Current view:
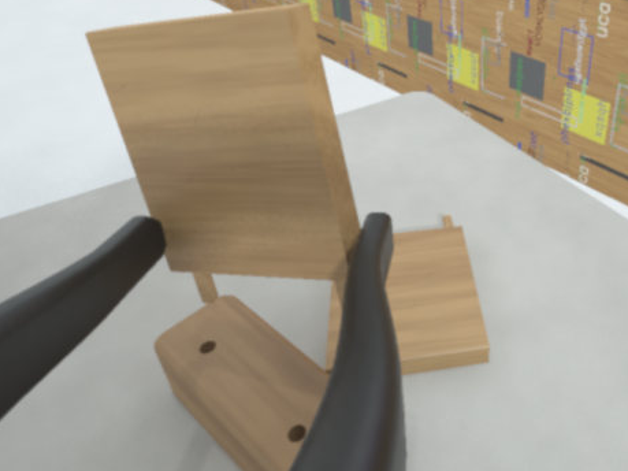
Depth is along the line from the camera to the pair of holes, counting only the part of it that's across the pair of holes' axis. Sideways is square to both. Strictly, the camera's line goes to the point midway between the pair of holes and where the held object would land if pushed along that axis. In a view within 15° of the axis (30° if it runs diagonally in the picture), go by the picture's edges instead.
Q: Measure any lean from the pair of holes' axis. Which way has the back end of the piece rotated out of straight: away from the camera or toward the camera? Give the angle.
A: Away from the camera, 14.1°

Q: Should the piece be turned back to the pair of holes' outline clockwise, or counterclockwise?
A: clockwise

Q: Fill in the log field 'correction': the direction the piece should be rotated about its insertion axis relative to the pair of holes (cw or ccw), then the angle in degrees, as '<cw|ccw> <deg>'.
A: cw 22.1

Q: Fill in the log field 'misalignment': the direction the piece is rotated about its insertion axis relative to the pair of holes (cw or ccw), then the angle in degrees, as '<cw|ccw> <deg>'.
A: ccw 22.1

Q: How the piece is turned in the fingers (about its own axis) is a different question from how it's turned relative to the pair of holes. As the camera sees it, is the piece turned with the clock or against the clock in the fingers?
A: with

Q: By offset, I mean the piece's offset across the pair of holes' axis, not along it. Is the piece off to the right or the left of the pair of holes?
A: It's off to the right.

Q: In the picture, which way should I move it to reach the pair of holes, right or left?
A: left

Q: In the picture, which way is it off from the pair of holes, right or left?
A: right
